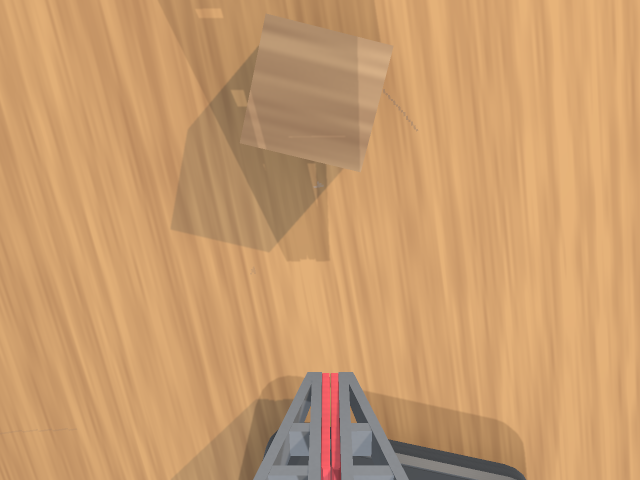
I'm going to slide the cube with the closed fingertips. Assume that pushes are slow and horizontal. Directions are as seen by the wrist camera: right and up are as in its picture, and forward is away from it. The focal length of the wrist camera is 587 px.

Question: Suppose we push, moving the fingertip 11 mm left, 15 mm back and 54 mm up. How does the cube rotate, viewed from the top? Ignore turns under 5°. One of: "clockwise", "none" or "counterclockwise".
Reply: clockwise
